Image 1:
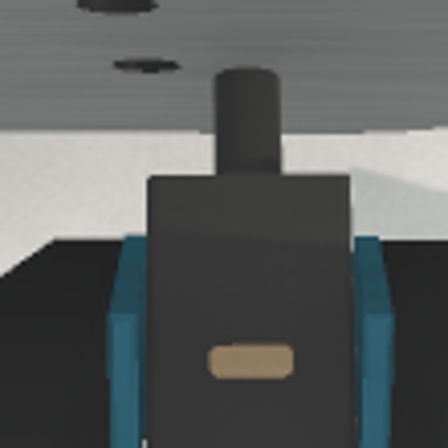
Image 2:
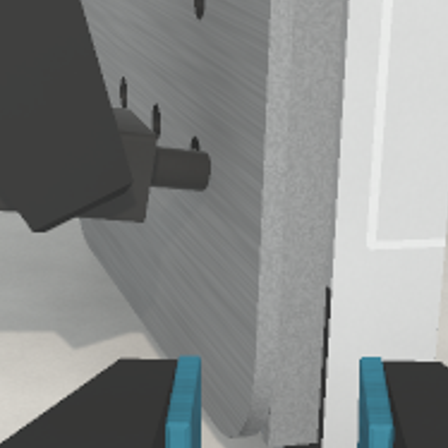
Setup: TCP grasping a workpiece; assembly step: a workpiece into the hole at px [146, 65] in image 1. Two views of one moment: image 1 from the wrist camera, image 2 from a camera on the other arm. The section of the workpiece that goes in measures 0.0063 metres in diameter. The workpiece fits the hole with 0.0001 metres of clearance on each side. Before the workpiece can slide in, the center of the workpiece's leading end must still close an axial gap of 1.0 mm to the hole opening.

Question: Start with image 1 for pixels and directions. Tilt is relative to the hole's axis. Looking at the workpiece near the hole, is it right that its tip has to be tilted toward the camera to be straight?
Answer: Yes
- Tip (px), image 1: (246, 77)
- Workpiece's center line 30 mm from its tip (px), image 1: (251, 397)
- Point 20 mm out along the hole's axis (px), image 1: (143, 280)
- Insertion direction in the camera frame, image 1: [0.01, -1.00, 0.09]
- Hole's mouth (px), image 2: (195, 156)
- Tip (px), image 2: (204, 171)
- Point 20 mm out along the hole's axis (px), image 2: (72, 159)
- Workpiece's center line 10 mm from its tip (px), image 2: (143, 165)
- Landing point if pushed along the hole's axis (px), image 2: (210, 171)
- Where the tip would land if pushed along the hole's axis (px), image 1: (246, 66)
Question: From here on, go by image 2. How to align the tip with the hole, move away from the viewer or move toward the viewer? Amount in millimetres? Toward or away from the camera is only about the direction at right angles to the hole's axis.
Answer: Away, 9.0 mm
